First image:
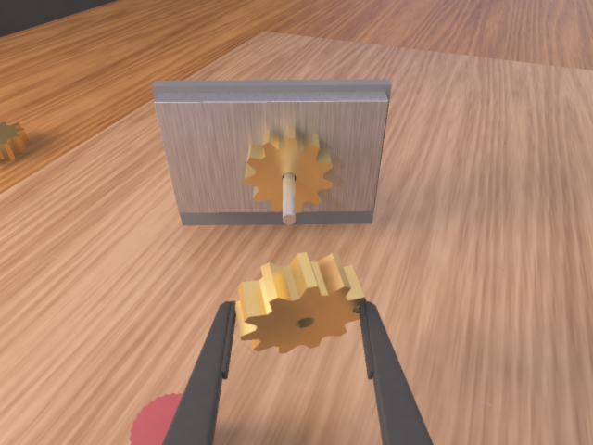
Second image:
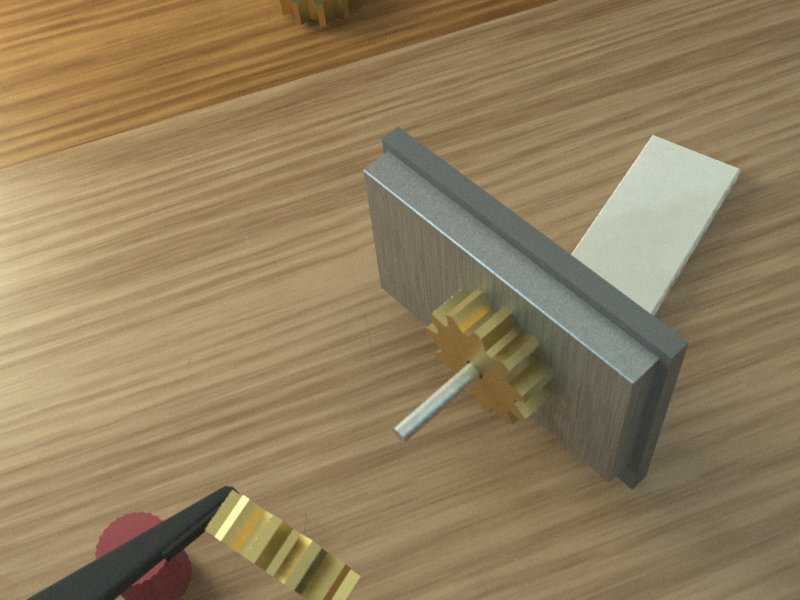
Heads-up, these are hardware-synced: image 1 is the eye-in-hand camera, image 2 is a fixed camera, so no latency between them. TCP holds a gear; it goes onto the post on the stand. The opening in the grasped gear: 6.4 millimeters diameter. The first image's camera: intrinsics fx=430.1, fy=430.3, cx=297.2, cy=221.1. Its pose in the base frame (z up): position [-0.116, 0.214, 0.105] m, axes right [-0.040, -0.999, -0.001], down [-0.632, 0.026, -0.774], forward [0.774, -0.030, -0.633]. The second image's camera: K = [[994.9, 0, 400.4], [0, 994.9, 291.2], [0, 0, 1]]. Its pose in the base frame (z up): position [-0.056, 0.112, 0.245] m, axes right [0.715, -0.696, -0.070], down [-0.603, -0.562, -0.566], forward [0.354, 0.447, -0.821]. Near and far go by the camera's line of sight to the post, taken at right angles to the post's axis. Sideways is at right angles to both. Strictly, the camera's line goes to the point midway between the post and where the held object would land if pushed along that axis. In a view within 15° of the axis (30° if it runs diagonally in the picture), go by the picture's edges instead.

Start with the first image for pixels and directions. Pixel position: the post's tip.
[288, 219]
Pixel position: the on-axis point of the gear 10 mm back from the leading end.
[303, 317]
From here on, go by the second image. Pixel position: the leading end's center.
[296, 533]
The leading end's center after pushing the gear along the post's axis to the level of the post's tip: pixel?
[404, 439]
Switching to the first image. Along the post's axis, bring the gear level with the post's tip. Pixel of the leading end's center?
[294, 217]
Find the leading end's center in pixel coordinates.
[295, 290]
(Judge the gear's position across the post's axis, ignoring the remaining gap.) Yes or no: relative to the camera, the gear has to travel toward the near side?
No
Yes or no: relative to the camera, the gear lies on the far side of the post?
No
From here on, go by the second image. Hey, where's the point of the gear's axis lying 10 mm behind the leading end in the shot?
[274, 567]
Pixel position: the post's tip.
[398, 435]
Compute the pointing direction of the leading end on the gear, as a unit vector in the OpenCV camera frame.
[0.54, -0.79, 0.29]
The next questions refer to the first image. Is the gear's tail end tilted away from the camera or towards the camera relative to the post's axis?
Away
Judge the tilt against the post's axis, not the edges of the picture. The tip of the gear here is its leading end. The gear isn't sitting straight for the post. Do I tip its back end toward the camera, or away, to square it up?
Toward
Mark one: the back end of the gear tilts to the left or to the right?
right
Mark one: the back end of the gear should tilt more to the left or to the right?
left
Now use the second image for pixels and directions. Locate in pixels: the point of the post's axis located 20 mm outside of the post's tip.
[343, 483]
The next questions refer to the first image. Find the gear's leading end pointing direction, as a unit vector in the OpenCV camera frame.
[-0.24, -0.74, 0.63]
